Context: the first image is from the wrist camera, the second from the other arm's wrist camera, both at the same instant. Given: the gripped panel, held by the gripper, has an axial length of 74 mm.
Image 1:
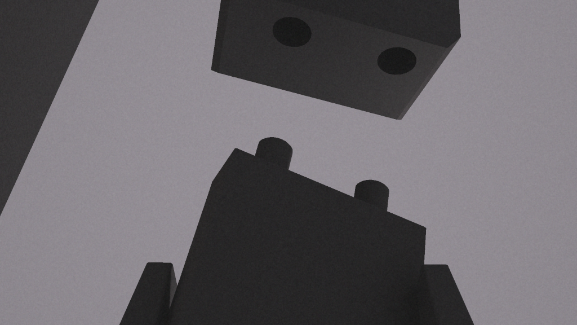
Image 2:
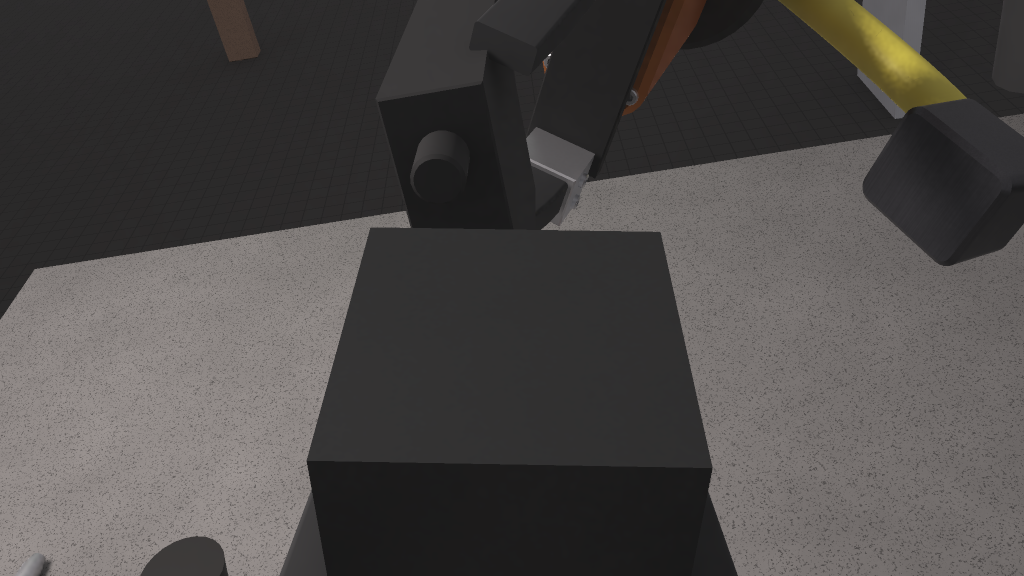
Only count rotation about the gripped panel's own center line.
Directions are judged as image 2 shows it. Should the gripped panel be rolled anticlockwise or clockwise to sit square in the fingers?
clockwise

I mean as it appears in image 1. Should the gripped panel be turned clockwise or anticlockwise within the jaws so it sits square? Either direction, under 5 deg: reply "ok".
anticlockwise

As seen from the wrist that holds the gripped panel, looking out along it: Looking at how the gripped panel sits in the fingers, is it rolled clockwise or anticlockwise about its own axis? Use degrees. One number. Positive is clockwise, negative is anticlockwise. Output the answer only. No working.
25
